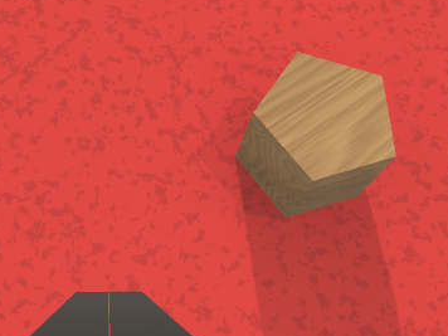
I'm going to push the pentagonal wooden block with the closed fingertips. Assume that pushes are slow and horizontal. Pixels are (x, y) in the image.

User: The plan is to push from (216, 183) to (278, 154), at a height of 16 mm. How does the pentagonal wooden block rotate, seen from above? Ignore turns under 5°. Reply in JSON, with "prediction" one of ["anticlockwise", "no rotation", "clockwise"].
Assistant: {"prediction": "no rotation"}
